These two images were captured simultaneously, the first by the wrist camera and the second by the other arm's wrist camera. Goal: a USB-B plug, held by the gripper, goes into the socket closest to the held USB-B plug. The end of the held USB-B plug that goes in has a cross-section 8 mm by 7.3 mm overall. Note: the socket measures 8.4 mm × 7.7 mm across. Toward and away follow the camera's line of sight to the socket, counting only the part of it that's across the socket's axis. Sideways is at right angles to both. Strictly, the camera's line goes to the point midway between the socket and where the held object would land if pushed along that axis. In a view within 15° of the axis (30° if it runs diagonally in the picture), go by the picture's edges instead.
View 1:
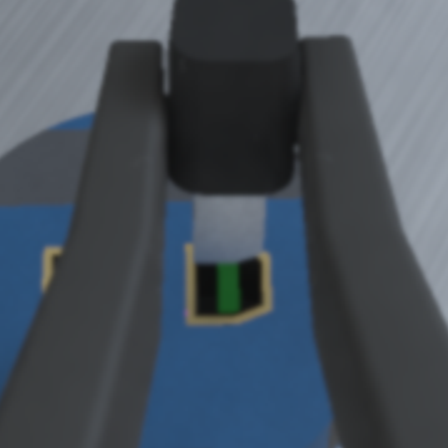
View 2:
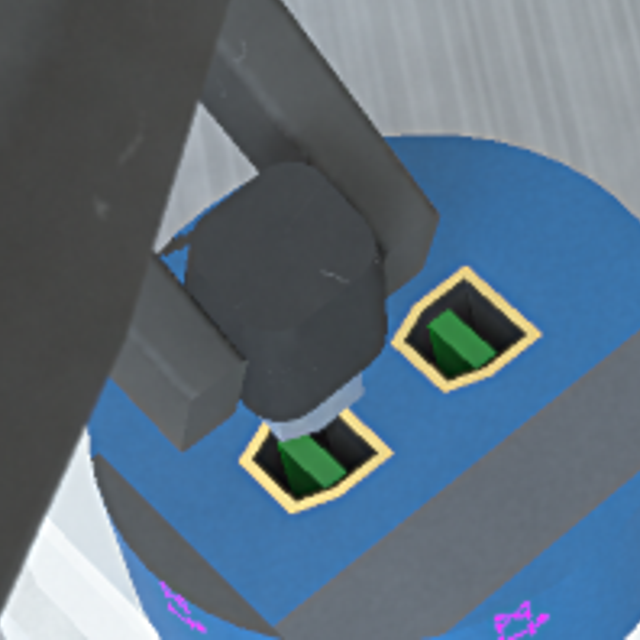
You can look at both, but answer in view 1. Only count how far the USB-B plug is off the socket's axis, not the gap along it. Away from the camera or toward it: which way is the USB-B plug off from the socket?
away

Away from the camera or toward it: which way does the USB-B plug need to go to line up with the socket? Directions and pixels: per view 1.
toward

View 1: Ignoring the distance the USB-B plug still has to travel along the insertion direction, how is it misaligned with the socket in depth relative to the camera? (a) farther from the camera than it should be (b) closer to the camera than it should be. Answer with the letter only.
a

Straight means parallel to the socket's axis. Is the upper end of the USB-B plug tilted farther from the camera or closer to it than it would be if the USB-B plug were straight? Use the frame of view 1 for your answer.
farther

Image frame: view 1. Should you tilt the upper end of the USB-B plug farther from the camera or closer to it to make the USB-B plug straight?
closer

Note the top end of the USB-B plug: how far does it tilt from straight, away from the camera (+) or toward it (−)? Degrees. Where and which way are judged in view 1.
14°

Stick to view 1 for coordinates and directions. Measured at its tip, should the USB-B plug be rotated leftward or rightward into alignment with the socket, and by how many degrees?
Rightward, 3°

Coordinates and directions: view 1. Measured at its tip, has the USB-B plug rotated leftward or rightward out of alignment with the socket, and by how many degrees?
Leftward, 3°
